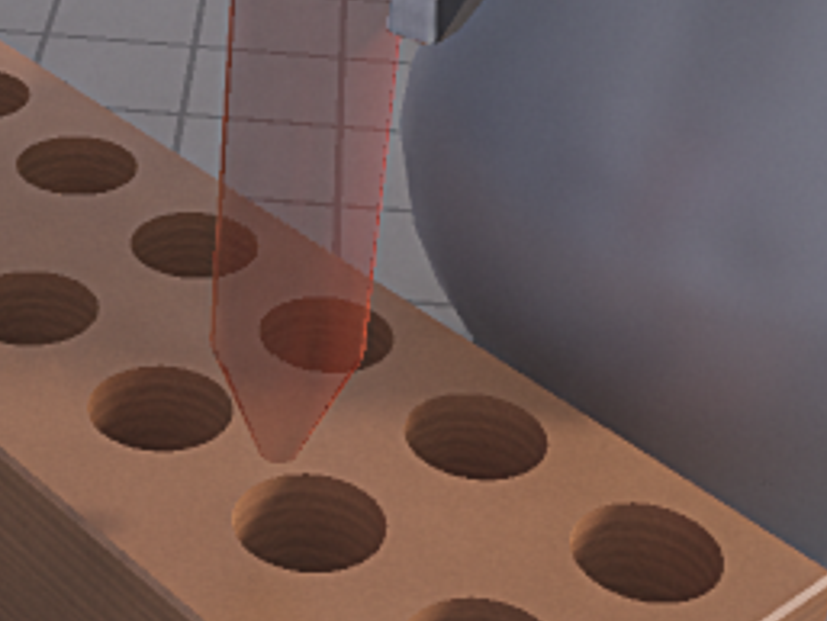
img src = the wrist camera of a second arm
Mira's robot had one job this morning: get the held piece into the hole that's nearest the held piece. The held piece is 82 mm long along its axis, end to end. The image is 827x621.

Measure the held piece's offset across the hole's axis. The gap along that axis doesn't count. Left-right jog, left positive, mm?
-4.7 mm
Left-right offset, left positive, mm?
4.7 mm
